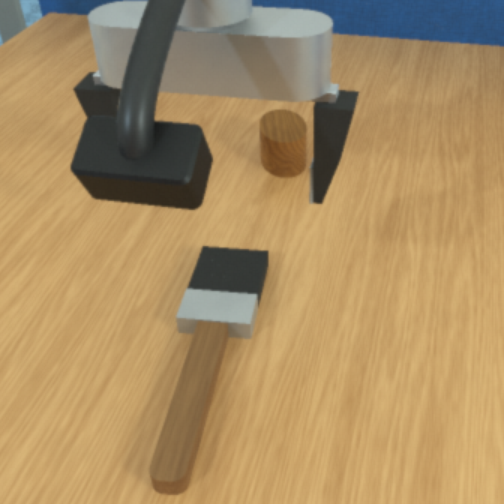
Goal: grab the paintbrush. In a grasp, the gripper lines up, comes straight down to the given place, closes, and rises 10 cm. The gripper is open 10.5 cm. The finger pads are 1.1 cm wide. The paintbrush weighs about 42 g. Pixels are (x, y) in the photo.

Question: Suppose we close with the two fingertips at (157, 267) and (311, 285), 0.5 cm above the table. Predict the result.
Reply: It's held firmly, and lifts cleanly.
